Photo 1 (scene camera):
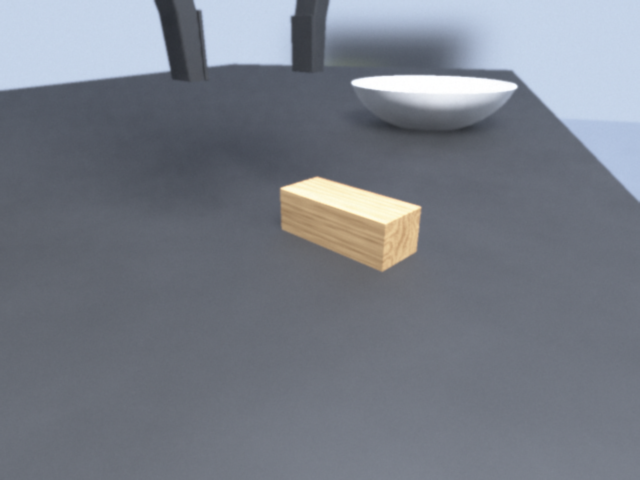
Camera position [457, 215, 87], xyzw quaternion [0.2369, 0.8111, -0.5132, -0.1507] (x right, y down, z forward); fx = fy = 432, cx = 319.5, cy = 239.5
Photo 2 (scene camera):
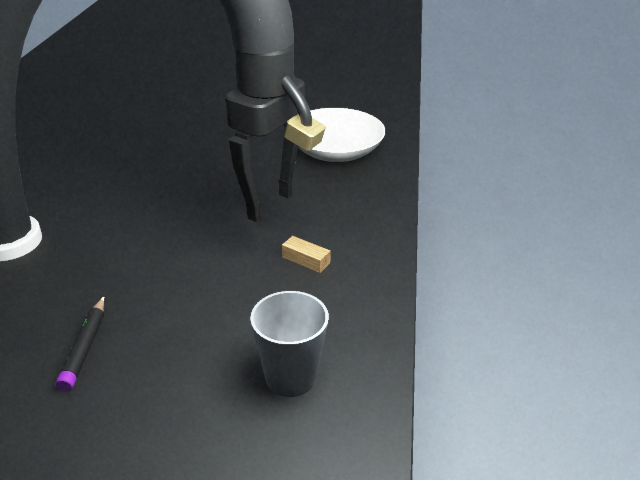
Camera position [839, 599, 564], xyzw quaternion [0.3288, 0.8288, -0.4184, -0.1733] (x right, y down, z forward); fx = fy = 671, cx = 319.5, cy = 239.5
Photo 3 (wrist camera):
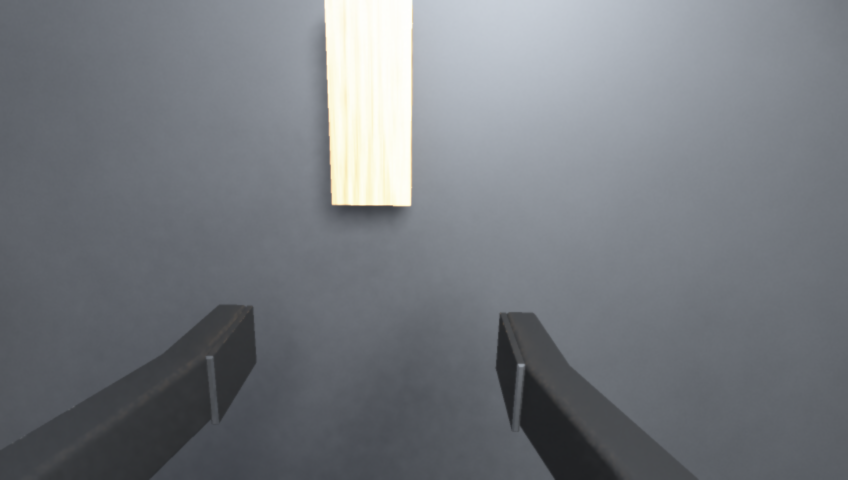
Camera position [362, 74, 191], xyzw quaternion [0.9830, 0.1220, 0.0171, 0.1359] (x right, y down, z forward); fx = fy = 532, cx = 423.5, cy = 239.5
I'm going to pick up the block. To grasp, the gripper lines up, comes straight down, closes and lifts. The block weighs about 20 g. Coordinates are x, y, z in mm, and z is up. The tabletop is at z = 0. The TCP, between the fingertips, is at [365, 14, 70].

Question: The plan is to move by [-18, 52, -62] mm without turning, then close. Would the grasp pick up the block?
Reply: Yes.

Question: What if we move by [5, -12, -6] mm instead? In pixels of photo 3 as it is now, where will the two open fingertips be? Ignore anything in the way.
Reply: [273, 368] and [500, 374]

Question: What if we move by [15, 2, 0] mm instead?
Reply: [318, 339] and [559, 345]

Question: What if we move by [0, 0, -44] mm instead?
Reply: [296, 274] and [479, 279]

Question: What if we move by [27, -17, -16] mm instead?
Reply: [356, 384] and [564, 389]

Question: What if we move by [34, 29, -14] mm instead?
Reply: [417, 243] and [645, 249]

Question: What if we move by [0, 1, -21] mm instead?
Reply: [278, 297] and [488, 303]

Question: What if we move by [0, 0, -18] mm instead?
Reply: [274, 306] and [489, 311]
